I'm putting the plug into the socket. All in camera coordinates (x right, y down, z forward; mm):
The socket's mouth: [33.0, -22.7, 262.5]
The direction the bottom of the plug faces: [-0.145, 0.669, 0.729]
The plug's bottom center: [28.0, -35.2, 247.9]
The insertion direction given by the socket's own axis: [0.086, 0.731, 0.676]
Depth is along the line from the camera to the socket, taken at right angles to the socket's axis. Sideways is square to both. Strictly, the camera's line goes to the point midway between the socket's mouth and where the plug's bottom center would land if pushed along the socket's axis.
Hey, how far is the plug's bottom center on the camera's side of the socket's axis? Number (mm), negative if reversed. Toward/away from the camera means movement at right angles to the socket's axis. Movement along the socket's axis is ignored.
+2
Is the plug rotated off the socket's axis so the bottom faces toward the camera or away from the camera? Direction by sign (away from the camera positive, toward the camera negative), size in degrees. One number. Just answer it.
+4
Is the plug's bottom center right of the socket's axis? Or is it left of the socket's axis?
Left
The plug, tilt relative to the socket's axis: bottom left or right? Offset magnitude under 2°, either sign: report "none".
Left
